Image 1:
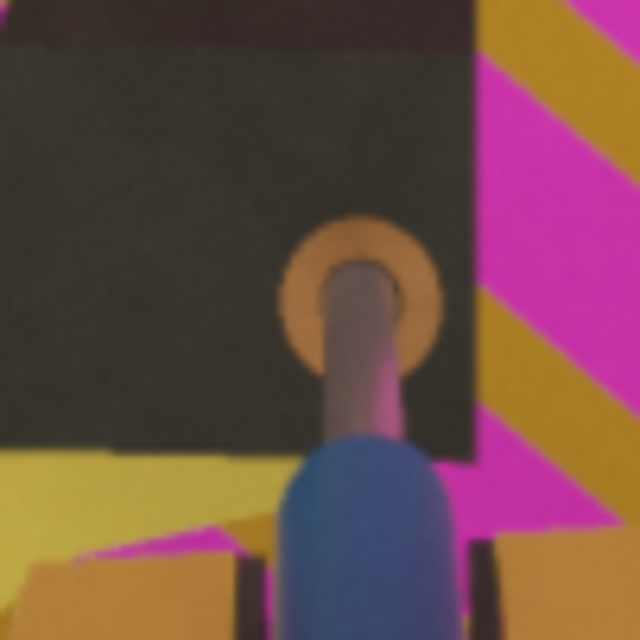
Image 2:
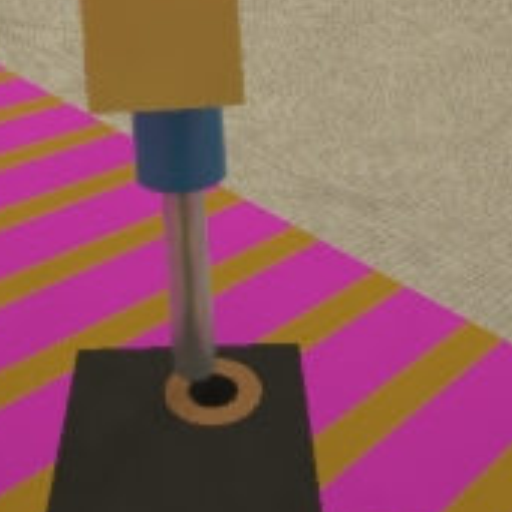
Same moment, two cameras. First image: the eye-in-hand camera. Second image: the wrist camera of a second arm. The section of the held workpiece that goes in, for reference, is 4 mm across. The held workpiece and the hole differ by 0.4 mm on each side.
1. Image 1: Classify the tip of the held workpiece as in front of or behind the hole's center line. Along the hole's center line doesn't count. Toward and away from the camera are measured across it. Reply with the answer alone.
In front
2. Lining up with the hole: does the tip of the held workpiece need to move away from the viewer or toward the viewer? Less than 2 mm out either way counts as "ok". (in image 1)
ok
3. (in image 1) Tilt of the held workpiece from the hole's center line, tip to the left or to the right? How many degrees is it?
4° left
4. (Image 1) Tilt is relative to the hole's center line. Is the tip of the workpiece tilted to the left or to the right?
The tip is tilted to the left.
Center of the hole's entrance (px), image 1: (361, 302)
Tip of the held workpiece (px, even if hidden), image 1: (358, 292)
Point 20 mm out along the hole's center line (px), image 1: (339, 572)
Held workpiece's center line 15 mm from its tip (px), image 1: (363, 484)
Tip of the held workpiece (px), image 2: (195, 373)
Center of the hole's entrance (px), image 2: (213, 390)
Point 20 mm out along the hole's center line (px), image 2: (199, 176)
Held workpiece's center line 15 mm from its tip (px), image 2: (183, 207)
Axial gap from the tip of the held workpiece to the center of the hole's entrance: 1.7 mm
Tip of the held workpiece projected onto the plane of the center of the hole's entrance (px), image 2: (196, 391)
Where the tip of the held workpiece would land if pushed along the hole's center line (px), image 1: (360, 273)
